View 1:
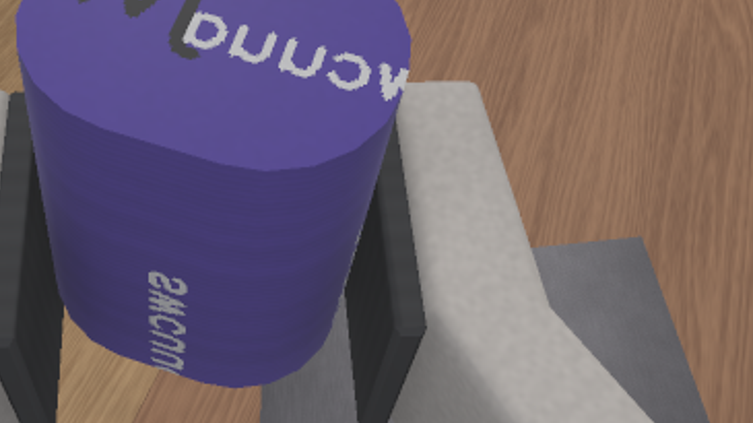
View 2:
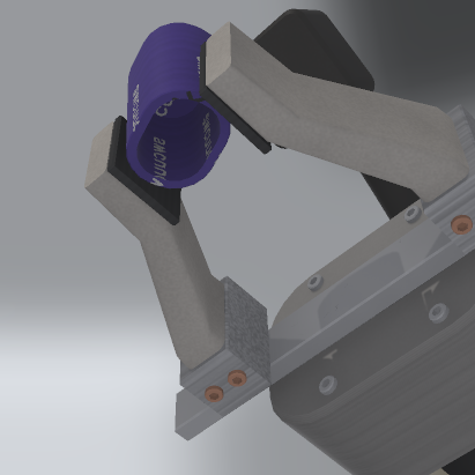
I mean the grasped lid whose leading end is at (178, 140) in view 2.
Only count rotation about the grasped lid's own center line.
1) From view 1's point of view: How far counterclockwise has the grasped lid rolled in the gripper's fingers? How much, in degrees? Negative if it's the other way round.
-20
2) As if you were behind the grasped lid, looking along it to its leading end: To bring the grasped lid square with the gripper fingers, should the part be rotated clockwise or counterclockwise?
counterclockwise
